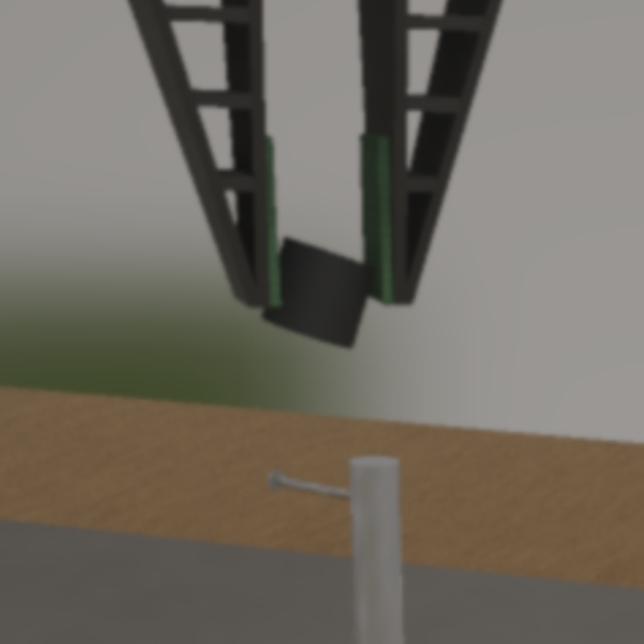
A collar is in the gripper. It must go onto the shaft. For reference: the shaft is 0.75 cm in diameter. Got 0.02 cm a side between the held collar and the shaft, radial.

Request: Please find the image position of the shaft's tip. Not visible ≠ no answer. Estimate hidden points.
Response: (374, 461)
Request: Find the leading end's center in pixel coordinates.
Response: (306, 334)
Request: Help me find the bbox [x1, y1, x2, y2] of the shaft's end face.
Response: [349, 456, 398, 466]
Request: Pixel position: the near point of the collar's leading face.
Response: (307, 337)
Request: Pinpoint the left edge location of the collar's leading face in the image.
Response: (260, 318)
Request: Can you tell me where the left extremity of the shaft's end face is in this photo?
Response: (349, 461)
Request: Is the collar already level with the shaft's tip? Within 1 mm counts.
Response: no
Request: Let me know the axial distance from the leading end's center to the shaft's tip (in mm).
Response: 13
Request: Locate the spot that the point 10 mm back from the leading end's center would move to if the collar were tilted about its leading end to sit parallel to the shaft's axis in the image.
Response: (304, 273)
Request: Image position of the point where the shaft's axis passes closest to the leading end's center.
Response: (371, 374)
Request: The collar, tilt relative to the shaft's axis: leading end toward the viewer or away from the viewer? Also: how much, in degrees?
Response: 5° toward
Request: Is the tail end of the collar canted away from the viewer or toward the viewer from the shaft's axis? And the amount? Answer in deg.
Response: 5° away
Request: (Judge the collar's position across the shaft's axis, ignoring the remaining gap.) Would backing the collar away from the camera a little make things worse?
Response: Yes
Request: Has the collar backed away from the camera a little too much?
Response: Yes
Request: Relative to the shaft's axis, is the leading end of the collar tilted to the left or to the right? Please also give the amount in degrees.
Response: 18° left
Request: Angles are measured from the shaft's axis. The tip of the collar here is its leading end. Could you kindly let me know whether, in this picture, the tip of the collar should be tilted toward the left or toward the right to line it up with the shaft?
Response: The tip should be tilted toward the right.
